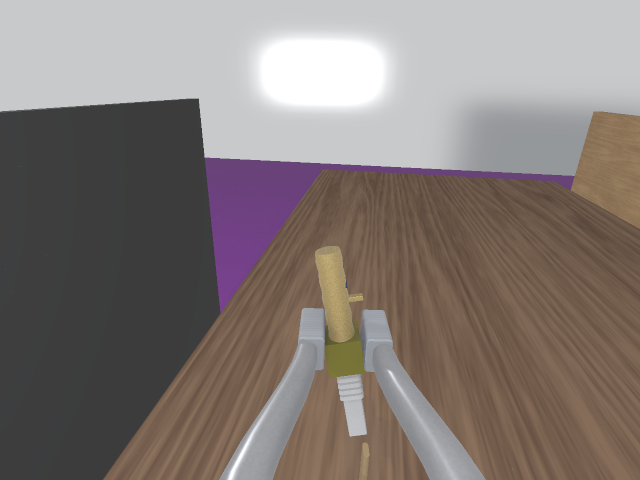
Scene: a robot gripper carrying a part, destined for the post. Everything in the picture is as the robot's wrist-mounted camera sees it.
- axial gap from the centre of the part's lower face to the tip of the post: 9 mm
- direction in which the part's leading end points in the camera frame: [0.17, 0.97, 0.17]

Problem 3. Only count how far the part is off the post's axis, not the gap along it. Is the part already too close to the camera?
No

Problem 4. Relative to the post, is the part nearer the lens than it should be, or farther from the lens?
Farther

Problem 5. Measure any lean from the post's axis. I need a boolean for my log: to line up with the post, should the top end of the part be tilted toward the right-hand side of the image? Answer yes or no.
yes

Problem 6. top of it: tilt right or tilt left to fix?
right
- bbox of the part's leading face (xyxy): [348, 416, 367, 437]
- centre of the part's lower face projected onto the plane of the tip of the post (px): (356, 441)

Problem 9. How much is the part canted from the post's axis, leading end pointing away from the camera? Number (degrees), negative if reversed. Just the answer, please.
-11

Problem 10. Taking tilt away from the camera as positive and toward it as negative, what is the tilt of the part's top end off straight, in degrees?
+11°
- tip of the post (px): (365, 449)
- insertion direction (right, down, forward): [-0.02, 0.92, 0.39]
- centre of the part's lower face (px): (357, 426)
